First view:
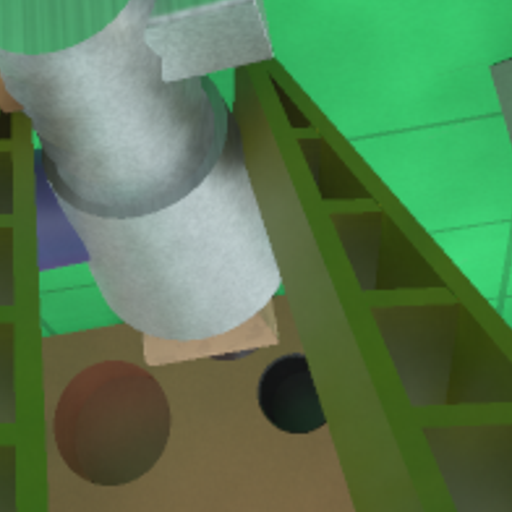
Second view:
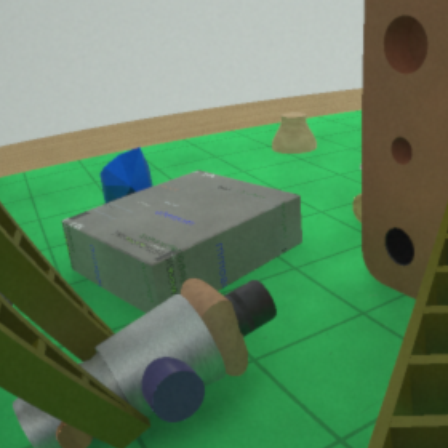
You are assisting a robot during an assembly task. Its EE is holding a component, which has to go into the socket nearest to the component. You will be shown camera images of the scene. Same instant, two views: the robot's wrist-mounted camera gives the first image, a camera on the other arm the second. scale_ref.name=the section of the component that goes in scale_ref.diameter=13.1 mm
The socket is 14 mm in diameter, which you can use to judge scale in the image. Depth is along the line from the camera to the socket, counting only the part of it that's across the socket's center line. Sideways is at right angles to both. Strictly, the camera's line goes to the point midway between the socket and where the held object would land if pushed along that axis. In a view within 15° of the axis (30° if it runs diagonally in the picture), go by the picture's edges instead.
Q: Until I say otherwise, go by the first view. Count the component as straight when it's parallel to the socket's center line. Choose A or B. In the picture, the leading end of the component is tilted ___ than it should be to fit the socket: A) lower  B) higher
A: A
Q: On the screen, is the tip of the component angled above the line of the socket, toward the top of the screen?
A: No
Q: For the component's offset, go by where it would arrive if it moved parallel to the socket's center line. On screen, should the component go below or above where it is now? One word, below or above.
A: above
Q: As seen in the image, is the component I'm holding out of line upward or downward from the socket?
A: downward
